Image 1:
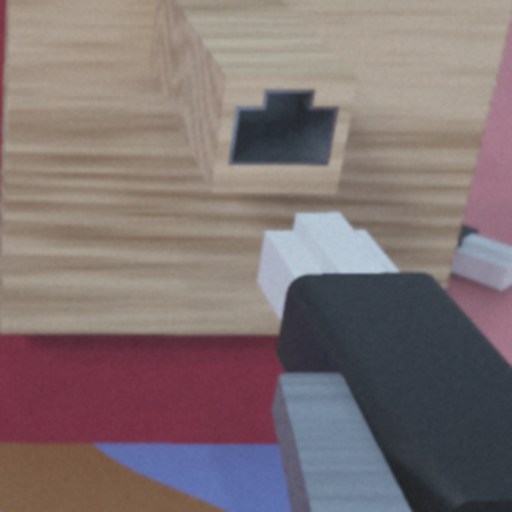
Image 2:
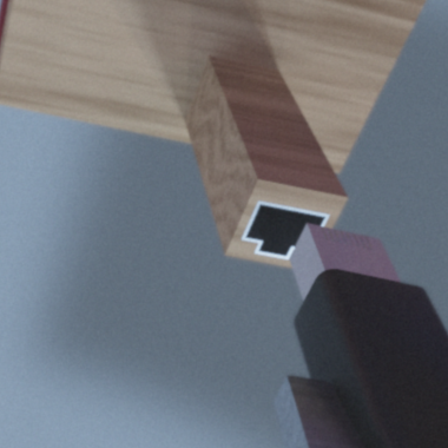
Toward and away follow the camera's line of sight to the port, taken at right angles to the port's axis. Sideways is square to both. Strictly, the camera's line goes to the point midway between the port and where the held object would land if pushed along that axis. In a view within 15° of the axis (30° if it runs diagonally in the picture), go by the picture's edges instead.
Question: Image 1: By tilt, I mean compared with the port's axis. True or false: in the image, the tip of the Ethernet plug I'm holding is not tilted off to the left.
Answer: False
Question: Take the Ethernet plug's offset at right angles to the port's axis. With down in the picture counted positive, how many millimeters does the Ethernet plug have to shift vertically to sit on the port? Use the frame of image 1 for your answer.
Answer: -7.9 mm
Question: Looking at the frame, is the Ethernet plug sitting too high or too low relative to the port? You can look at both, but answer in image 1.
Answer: Too low
